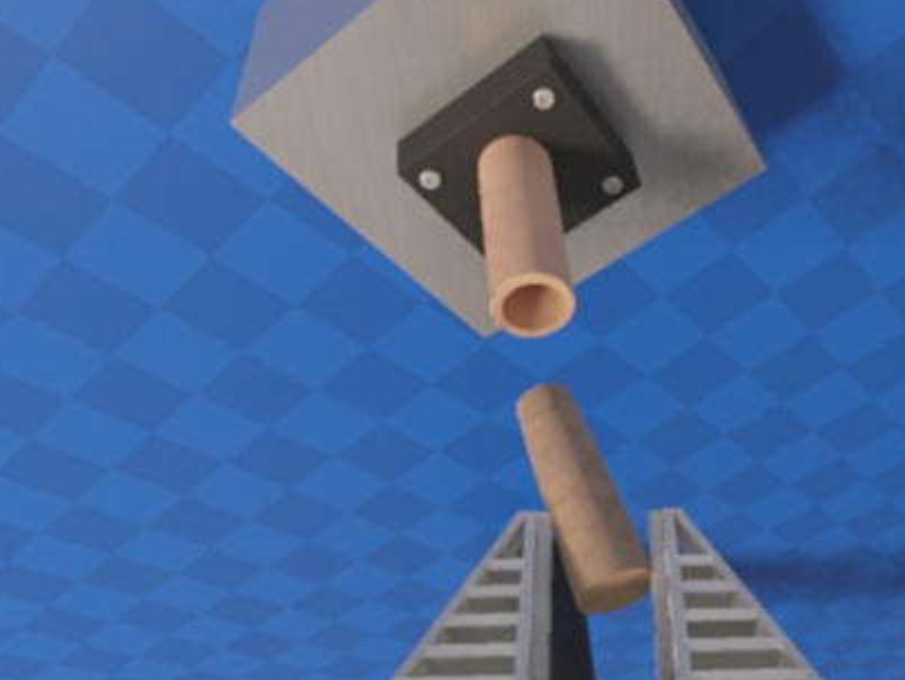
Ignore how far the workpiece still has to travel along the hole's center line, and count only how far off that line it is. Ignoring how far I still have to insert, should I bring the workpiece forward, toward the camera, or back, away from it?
I should bring it forward.
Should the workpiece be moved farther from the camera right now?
No
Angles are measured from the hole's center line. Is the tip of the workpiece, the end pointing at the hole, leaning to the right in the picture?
No
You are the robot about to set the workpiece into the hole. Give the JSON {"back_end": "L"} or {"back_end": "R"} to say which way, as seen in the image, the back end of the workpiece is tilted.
{"back_end": "R"}
